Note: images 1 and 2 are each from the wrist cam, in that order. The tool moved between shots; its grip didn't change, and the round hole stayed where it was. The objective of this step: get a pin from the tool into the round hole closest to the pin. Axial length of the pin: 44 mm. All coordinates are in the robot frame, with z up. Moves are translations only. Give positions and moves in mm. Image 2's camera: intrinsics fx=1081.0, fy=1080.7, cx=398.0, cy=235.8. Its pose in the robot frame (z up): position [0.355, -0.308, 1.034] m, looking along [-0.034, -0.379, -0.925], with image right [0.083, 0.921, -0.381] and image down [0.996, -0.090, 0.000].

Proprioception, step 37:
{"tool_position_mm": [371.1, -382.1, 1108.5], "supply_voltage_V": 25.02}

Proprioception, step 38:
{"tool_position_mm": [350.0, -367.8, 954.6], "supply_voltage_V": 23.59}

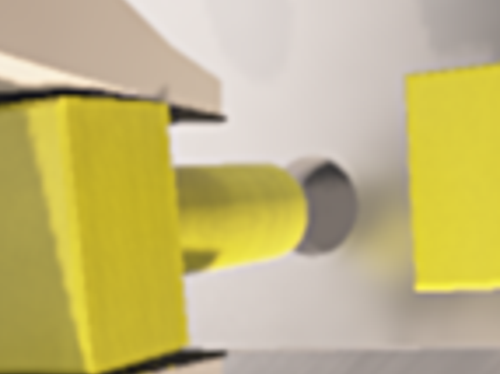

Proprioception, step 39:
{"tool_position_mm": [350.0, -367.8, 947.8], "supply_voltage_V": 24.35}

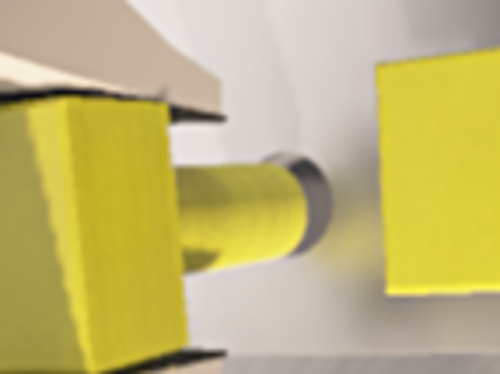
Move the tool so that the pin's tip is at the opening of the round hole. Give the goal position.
[349.3, -367.6, 944.5]
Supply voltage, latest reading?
24.35 V
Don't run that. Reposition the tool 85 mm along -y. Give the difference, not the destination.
[0.0, -85.0, 0.0]
